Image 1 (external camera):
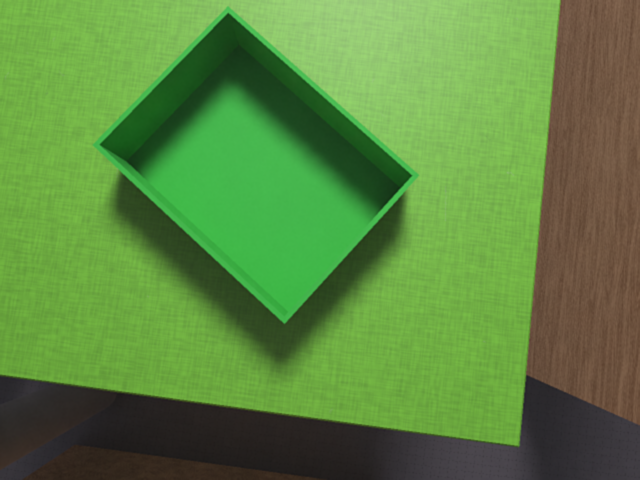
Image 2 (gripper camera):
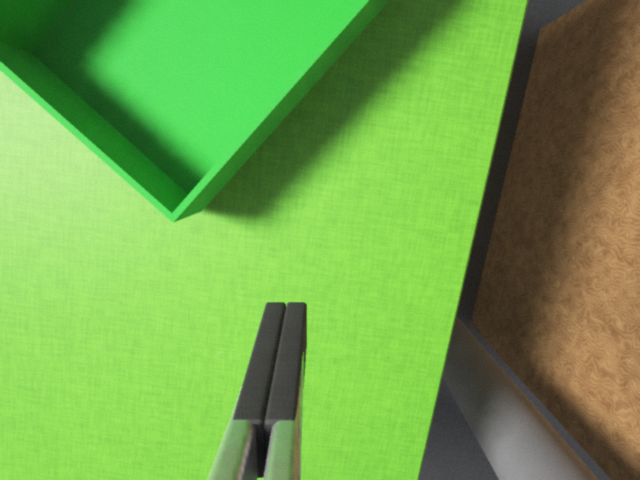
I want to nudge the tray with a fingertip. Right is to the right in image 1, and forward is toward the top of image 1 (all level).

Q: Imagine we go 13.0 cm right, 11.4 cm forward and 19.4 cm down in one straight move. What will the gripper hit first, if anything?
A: The tray
